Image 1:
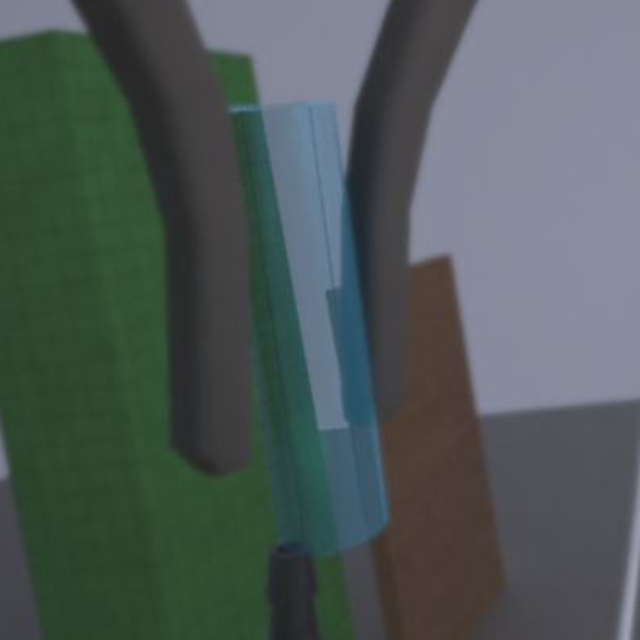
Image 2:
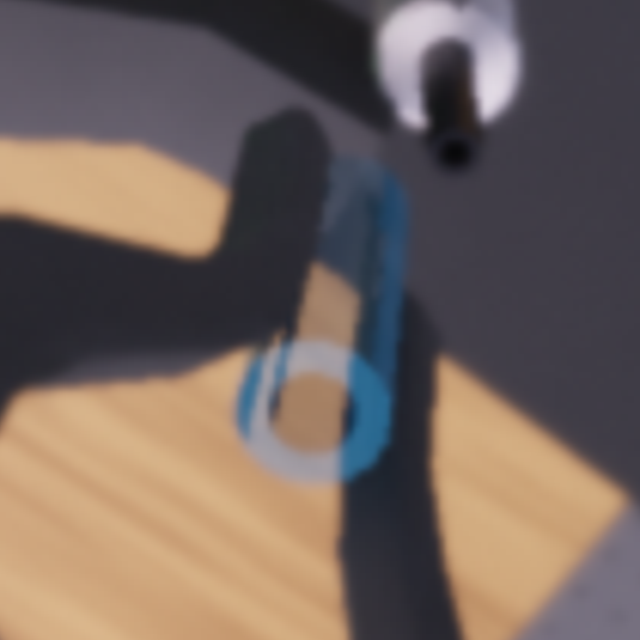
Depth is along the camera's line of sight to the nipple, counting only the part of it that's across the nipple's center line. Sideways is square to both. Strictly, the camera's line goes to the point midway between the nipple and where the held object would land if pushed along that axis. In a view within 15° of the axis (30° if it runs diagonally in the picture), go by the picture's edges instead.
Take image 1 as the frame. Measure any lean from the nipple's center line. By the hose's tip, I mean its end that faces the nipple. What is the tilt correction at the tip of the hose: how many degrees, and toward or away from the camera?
3° toward the camera
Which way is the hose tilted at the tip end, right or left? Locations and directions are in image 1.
Right
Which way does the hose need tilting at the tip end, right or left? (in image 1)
Left
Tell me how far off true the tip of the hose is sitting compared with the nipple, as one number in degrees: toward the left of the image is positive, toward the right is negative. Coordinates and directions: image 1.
-5°
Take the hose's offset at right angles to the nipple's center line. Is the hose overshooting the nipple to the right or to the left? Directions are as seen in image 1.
right
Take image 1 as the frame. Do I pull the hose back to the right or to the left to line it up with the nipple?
left
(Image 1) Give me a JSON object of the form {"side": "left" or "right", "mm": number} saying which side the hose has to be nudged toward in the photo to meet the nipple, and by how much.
{"side": "left", "mm": 3.6}
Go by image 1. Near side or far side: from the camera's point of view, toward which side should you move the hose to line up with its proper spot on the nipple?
Far side
